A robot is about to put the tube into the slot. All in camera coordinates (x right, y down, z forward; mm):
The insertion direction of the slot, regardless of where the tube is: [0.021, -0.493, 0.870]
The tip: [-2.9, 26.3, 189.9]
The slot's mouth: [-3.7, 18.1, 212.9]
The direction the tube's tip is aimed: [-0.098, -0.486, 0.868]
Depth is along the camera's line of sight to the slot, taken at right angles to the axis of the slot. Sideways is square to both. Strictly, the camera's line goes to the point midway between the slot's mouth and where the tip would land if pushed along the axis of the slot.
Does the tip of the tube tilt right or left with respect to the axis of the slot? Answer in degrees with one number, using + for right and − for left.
-6.8

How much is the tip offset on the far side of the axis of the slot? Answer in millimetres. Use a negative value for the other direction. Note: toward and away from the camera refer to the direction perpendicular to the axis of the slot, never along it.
-4.3

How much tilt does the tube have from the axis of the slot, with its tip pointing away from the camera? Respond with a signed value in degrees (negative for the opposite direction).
0.7

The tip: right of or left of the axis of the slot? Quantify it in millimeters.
1.1 mm right
